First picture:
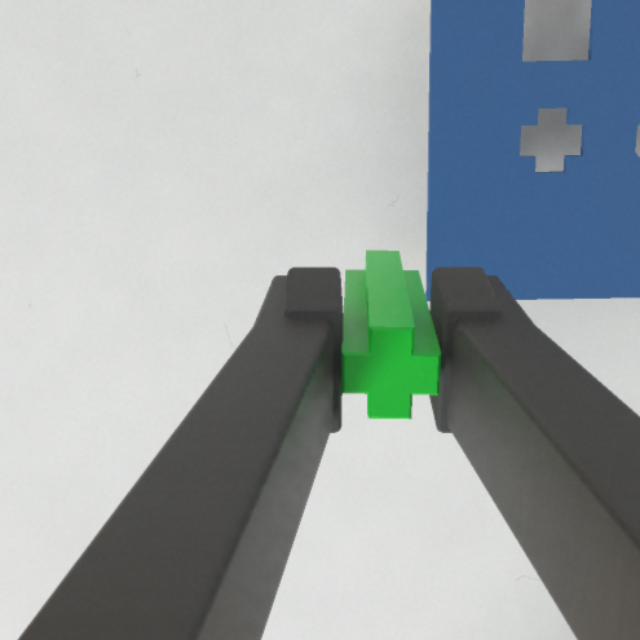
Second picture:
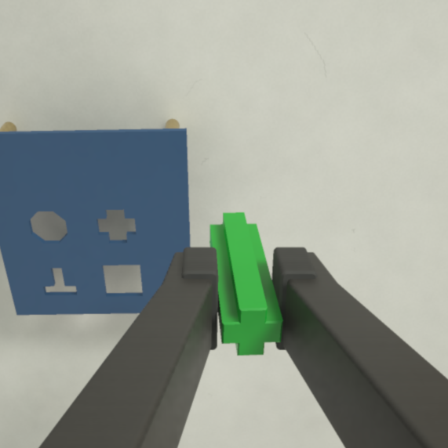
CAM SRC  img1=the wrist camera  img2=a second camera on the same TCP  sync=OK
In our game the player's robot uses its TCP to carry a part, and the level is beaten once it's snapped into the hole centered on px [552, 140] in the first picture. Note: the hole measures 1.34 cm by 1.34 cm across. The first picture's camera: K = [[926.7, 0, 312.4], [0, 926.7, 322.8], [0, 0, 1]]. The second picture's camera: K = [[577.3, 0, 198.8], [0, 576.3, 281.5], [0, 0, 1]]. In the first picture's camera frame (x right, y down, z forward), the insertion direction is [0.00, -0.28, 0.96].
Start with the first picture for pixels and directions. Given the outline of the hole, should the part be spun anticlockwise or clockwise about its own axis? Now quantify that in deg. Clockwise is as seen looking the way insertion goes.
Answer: Anticlockwise, 1 degree
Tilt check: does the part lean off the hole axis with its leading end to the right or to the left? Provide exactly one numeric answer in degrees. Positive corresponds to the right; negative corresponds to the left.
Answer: +2
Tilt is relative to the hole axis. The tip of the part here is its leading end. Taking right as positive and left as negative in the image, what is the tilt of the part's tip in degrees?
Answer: 2°
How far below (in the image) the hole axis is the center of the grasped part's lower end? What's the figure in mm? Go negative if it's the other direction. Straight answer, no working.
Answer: +21.0
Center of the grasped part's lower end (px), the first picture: (381, 285)
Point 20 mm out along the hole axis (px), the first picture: (578, 150)
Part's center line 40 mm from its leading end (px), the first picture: (389, 363)
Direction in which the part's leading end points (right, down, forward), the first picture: [0.04, -0.30, 0.95]
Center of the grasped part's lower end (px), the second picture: (232, 232)
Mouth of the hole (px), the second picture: (116, 226)
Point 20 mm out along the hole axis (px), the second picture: (109, 256)
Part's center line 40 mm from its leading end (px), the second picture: (249, 321)
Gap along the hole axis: 41.1 mm
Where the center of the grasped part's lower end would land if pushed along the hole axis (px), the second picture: (226, 171)
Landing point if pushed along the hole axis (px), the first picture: (368, 239)
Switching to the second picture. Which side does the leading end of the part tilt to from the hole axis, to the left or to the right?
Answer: Left
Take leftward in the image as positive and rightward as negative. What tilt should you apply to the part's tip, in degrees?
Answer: -2°
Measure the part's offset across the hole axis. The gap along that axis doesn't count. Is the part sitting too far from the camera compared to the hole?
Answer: No
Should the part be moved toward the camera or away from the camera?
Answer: away from the camera
